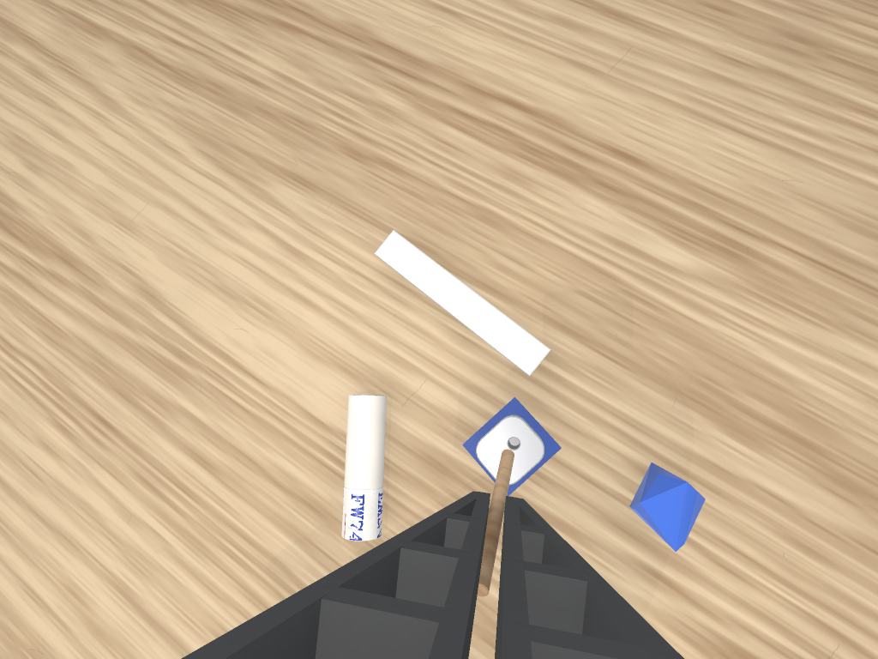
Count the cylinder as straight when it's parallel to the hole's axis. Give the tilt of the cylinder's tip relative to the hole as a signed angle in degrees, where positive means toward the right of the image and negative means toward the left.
+7°
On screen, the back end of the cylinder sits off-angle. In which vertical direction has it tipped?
Down
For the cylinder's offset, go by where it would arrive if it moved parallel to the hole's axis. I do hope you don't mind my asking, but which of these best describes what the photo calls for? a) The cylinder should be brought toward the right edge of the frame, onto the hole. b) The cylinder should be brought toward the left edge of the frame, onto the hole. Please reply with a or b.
a
